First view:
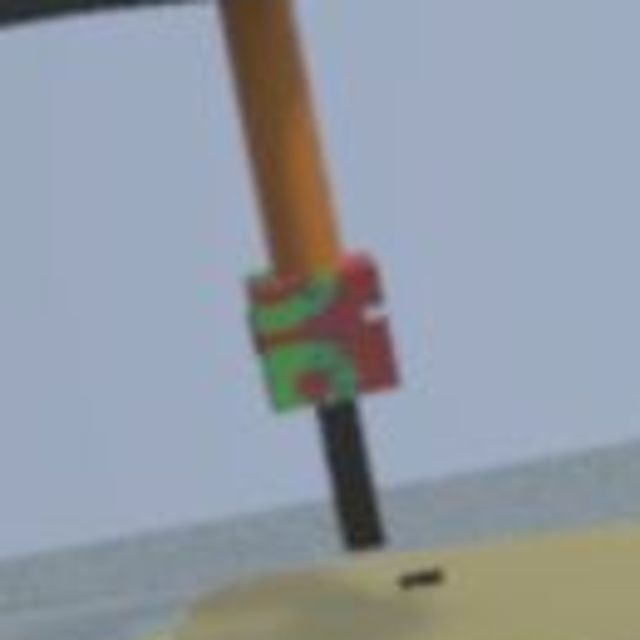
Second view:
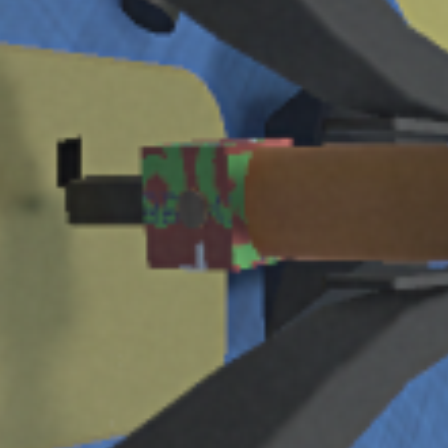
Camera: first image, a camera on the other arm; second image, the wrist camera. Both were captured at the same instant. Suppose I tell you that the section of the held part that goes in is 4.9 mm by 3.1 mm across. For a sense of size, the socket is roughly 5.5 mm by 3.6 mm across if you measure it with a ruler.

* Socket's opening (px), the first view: (420, 579)
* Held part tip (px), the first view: (364, 546)
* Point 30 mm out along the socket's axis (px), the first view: (374, 200)
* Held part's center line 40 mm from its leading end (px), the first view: (261, 33)
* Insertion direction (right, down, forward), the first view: [0.11, 0.99, 0.10]
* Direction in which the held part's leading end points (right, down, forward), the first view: [0.17, 0.98, 0.11]
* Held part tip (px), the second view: (75, 202)
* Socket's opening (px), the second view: (68, 164)
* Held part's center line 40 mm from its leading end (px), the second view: (441, 203)
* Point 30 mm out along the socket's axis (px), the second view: (336, 161)
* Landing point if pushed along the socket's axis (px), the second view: (42, 202)
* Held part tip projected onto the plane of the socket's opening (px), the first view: (370, 596)
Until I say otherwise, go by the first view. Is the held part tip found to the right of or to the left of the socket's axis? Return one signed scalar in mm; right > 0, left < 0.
-4.0
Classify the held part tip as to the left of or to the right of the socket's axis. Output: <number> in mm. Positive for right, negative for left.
-4.0
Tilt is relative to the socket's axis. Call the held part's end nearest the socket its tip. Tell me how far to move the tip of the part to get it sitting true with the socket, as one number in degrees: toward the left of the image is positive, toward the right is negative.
4°
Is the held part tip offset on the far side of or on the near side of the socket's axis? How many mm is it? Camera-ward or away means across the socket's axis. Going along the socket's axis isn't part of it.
Near side, 3.6 mm
